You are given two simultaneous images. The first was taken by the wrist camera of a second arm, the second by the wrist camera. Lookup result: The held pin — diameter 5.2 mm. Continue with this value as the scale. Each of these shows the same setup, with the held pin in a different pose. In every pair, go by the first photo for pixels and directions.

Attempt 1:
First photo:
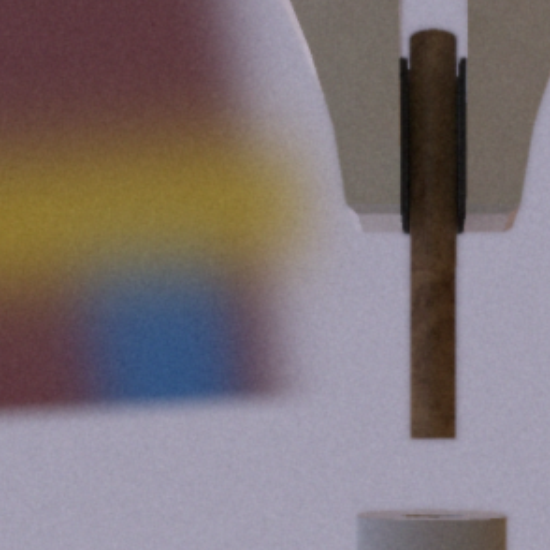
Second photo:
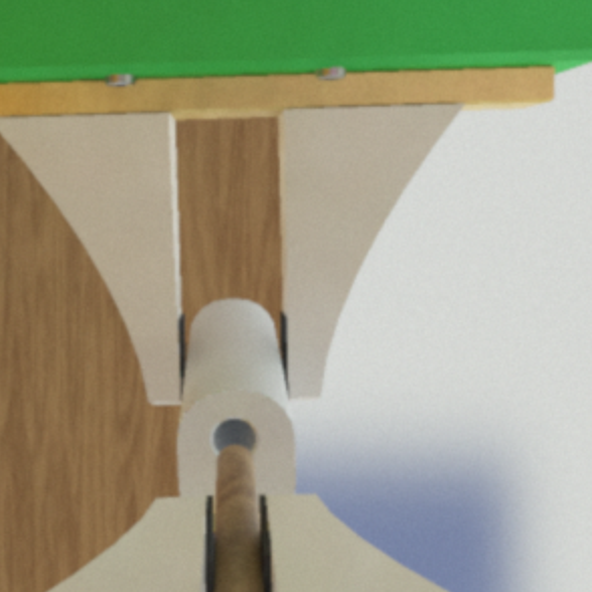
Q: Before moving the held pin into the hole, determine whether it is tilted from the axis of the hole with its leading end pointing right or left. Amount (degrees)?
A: 0°
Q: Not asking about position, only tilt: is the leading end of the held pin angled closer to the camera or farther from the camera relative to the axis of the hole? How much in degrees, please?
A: 0°
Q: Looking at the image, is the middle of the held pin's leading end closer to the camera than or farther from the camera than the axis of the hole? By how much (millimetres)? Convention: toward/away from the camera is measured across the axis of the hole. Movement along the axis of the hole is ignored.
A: 0 mm
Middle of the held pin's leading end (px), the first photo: (433, 439)
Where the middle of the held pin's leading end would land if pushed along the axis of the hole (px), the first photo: (433, 515)

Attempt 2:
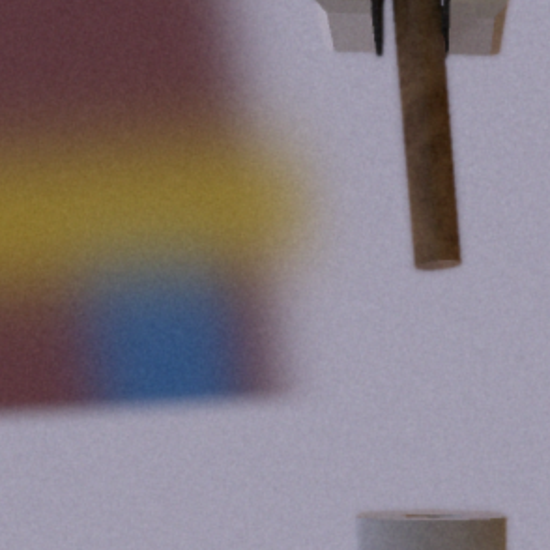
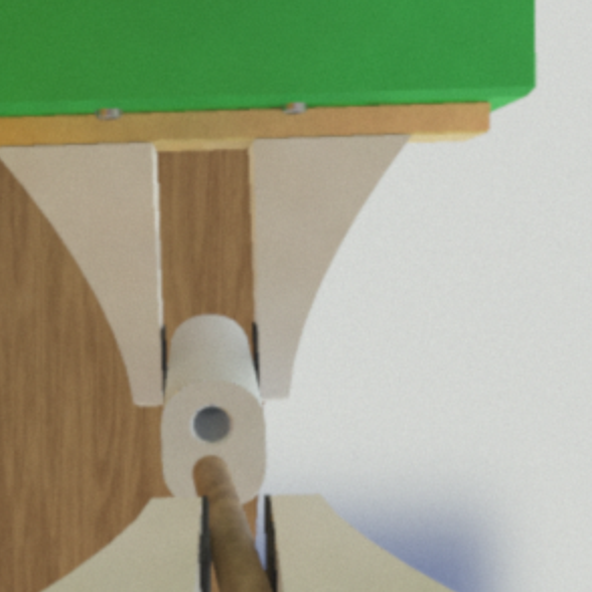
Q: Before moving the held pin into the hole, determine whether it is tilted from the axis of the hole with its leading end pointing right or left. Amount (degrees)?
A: 5° right
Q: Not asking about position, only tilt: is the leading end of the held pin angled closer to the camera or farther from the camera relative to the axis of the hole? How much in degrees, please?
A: 0°
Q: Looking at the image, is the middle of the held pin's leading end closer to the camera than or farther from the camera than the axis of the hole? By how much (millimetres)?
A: 1 mm closer
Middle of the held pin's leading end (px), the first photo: (438, 265)
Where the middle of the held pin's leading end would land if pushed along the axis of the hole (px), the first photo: (437, 516)

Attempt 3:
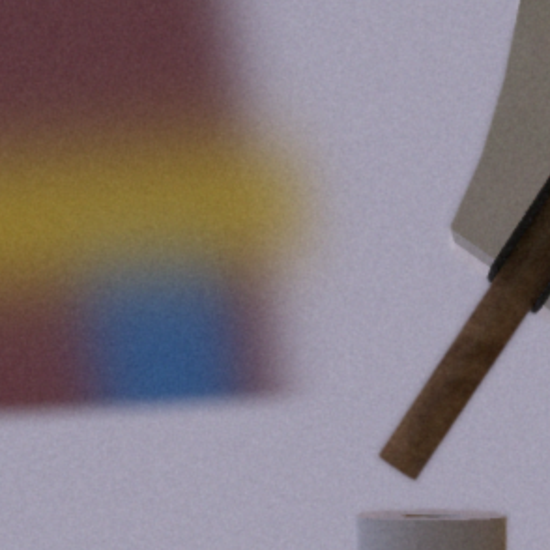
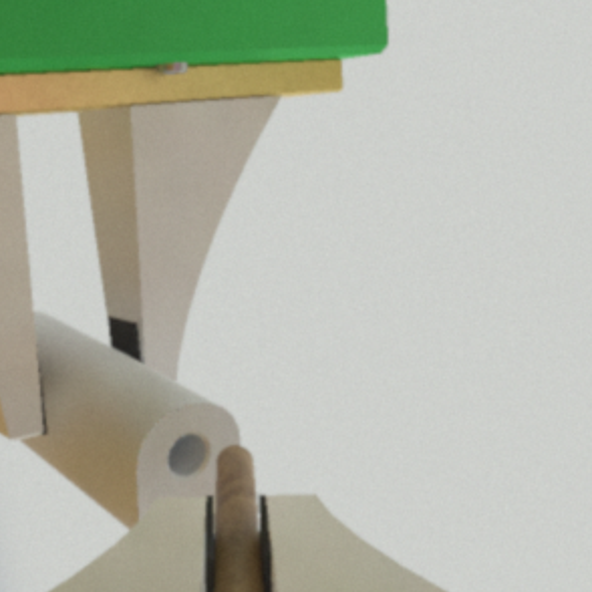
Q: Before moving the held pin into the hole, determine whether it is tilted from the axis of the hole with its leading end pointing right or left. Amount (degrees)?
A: 34° left
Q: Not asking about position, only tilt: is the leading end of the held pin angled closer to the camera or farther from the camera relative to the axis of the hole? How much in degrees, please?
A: 4° farther
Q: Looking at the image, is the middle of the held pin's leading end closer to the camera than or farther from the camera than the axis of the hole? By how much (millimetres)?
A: 0 mm
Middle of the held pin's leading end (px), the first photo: (396, 468)
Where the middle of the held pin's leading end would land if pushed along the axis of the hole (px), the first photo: (396, 515)

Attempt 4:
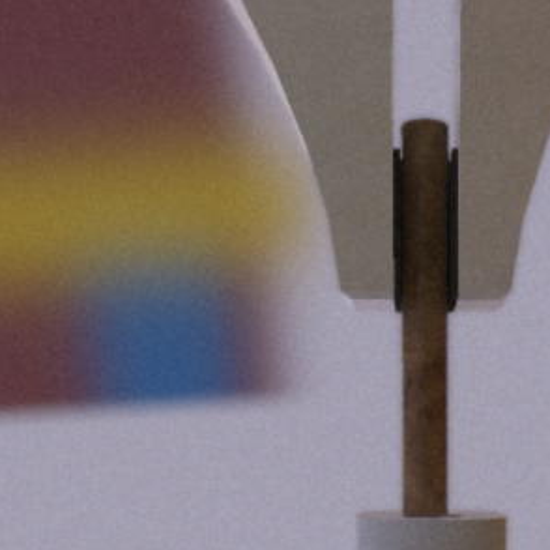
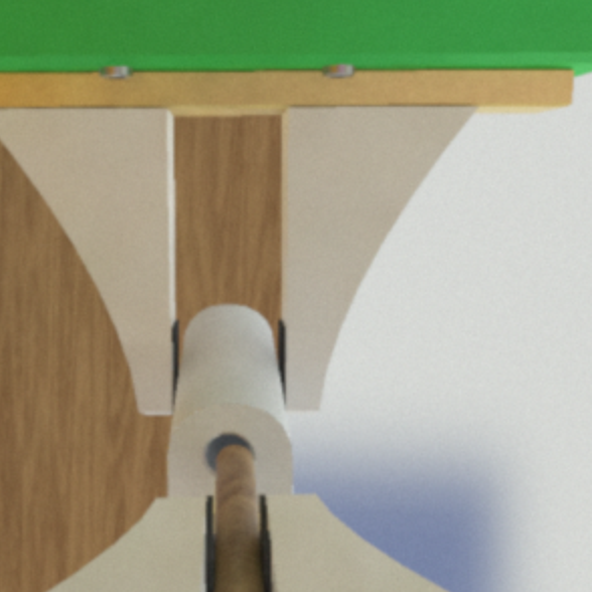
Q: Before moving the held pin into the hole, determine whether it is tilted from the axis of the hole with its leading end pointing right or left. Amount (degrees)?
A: 0°
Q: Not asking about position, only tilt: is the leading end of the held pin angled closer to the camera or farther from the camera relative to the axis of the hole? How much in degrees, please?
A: 0°
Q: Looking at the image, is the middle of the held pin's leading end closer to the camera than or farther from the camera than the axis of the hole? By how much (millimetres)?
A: 1 mm farther
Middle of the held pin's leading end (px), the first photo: (425, 514)
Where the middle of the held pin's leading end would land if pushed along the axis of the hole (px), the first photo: (425, 515)
